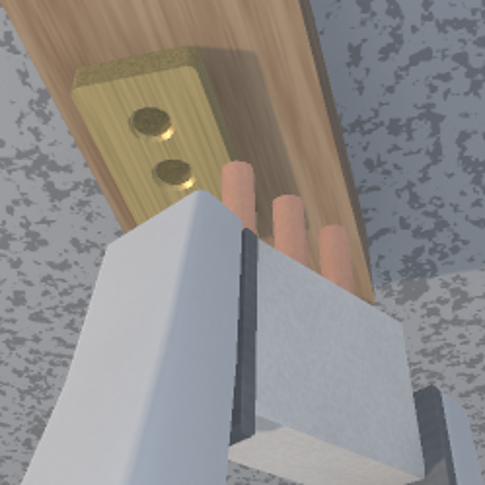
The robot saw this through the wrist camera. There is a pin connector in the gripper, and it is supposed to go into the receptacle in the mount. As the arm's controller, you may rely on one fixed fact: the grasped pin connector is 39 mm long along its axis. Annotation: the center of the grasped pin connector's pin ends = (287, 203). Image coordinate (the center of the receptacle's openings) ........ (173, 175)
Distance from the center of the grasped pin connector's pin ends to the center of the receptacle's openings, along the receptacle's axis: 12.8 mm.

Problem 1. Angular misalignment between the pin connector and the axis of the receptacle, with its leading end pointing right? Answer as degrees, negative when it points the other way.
-3
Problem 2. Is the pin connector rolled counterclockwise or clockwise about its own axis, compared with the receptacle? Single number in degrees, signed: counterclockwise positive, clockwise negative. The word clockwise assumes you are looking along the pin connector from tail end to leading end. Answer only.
26
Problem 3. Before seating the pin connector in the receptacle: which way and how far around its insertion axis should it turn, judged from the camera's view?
clockwise 26°
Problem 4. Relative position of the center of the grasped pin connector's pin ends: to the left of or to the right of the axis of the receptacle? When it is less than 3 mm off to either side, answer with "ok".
right
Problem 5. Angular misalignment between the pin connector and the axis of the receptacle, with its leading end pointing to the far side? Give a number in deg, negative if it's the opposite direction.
-9
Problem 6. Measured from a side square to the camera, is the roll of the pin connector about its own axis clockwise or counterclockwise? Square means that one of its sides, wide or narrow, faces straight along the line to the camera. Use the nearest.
counterclockwise
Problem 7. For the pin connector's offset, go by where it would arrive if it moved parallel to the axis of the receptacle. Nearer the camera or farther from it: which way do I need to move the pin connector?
Farther from it.
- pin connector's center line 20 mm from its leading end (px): (296, 323)
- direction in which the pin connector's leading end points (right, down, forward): [-0.05, -0.78, 0.63]
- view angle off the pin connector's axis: 57 degrees
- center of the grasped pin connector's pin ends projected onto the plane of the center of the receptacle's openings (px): (285, 146)
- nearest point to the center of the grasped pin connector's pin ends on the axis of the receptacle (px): (168, 232)
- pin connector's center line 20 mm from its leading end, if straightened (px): (291, 311)
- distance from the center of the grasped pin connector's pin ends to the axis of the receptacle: 20.1 mm
